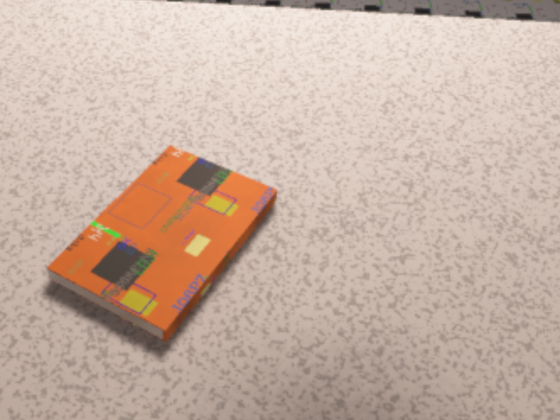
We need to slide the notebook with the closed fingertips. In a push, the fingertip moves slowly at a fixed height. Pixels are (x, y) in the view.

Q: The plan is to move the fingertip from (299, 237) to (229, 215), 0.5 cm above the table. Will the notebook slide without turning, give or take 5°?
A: No.
